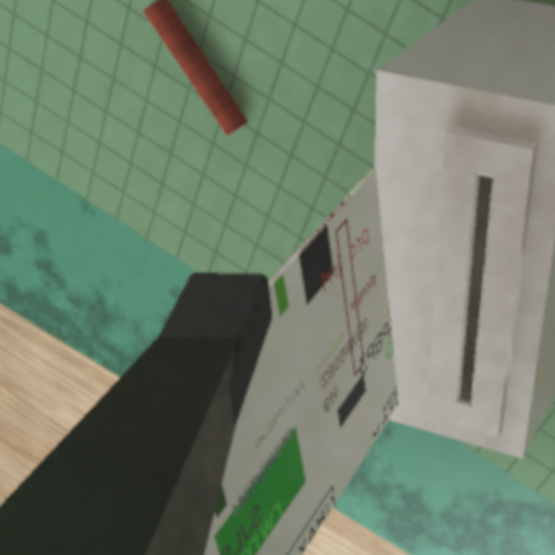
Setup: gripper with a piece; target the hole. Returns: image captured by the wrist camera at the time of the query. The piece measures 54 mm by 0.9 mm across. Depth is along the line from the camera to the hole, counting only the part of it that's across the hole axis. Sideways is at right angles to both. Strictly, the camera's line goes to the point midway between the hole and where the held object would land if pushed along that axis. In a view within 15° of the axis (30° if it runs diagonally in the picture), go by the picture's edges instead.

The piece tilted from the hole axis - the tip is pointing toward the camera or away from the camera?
Toward
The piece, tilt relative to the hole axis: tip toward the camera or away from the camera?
Toward
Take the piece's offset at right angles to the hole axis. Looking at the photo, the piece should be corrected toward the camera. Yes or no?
No
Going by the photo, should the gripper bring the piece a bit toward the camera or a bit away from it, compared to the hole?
A bit away from the camera, 4.0 mm.
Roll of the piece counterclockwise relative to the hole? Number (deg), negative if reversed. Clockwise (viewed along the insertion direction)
4
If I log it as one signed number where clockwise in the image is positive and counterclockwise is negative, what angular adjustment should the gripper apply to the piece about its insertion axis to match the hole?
4°
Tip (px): (386, 296)
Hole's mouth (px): (473, 299)
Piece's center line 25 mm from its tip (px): (329, 374)
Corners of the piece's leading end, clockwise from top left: (372, 175), (377, 176), (398, 398), (394, 397)
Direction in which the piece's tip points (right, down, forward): [0.36, -0.63, 0.69]
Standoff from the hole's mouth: 23.1 mm
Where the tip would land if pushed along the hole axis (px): (430, 245)
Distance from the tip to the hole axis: 14.7 mm
